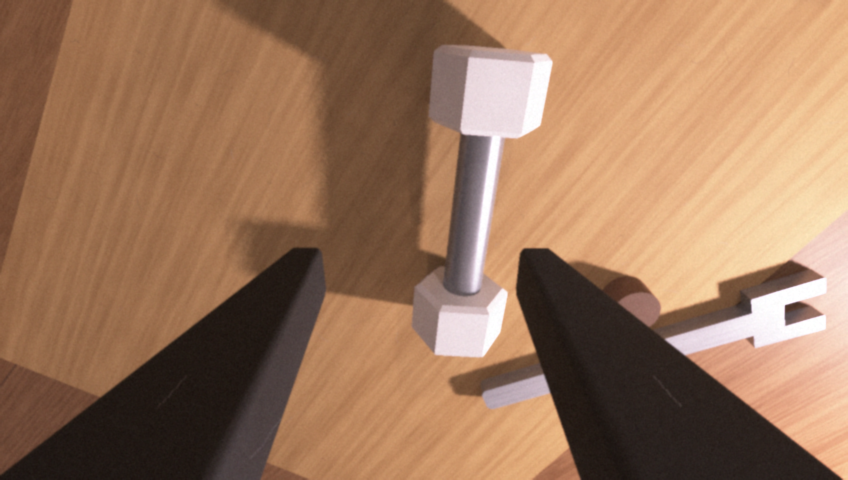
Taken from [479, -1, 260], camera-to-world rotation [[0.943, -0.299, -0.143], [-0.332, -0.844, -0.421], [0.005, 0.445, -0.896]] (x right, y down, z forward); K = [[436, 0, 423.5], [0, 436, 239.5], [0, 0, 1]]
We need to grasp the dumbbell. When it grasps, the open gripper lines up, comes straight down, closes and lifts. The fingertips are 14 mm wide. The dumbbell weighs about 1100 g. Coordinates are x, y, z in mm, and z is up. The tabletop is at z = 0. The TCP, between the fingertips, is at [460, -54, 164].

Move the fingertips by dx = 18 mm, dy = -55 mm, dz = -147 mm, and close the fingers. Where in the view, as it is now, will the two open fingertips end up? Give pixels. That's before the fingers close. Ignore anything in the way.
[438, 212] and [519, 212]

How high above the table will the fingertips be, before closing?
18 mm

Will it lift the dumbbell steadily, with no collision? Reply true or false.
true

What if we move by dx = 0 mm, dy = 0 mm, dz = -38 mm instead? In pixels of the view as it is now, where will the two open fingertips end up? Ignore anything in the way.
[347, 212] and [494, 212]

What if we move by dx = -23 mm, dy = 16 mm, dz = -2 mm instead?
[213, 241] and [410, 241]

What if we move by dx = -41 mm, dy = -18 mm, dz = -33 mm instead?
[256, 298] and [396, 298]

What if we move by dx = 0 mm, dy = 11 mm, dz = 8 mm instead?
[295, 247] and [512, 247]

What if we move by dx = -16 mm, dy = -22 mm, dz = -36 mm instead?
[329, 282] and [468, 282]

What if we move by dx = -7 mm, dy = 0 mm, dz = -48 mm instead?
[332, 208] and [470, 208]

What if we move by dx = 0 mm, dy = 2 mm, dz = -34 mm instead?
[341, 210] and [494, 211]

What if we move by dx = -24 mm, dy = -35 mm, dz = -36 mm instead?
[325, 318] and [458, 318]
